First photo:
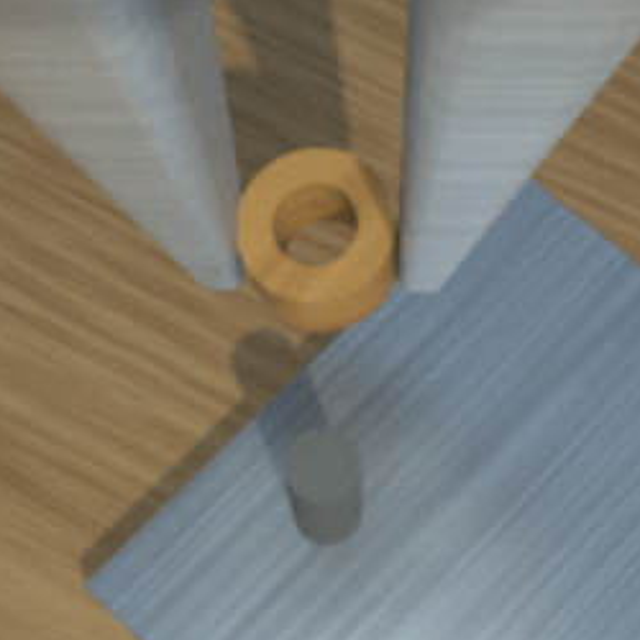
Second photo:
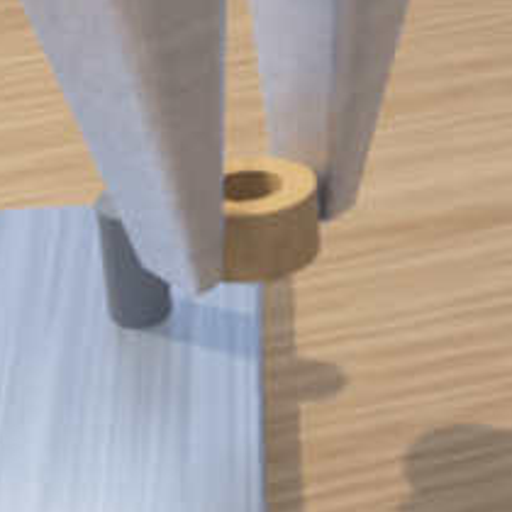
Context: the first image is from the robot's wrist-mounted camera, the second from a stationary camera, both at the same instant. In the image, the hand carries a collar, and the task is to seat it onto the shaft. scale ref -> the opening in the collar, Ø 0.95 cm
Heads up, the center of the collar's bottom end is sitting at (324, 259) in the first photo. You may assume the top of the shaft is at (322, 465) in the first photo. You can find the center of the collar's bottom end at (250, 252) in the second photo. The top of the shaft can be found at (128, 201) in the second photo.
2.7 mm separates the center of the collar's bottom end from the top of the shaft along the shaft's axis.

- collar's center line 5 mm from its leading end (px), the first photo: (319, 241)
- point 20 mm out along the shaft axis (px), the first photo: (313, 394)
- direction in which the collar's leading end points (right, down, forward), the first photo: [0.09, 0.12, 0.99]
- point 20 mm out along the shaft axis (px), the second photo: (113, 70)
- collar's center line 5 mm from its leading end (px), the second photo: (247, 216)
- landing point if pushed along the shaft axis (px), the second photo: (252, 270)
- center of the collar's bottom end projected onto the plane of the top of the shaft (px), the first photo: (325, 271)
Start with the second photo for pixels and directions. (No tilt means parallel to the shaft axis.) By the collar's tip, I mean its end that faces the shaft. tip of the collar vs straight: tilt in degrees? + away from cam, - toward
-8°
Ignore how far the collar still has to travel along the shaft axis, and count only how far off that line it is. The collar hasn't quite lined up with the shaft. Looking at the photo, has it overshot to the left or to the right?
It has overshot to the right.
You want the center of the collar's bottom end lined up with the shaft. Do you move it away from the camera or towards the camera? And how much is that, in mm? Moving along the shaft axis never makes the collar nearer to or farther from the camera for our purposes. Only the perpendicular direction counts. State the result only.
away, 19.2 mm
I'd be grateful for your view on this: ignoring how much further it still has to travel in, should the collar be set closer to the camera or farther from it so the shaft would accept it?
farther
